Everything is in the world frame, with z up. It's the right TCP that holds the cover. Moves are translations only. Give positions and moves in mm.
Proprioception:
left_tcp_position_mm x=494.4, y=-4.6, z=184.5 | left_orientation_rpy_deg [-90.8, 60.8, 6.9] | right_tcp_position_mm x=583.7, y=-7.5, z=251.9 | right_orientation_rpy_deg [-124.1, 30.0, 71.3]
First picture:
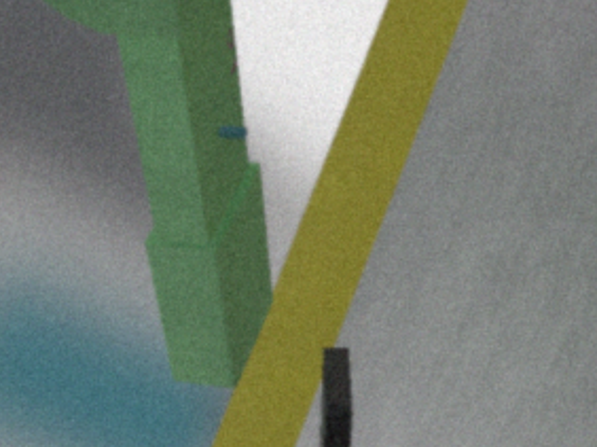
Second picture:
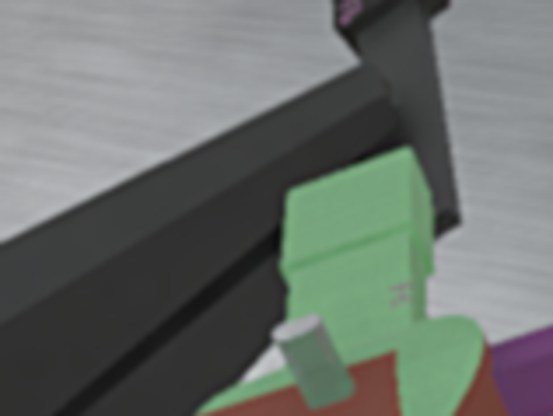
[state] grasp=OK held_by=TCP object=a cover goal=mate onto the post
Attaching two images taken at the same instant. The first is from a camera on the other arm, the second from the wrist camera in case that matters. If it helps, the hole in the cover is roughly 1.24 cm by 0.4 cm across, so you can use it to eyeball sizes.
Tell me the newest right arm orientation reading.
[-124.1, 30.0, 71.3]
